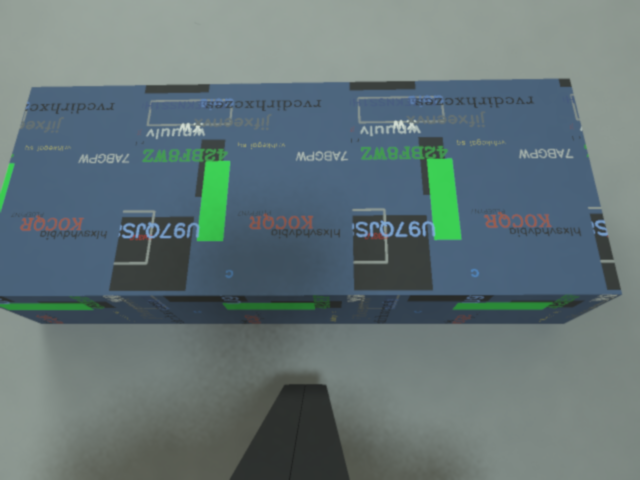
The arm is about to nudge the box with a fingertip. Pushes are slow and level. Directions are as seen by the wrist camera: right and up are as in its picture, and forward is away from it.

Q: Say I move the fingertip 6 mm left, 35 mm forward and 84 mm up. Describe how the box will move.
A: It slides along with almost no turn.

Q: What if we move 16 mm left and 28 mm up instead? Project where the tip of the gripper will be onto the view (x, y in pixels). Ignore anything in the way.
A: (257, 305)

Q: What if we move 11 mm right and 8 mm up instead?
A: (338, 364)

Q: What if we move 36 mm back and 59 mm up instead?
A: (301, 205)

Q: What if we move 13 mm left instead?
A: (266, 389)
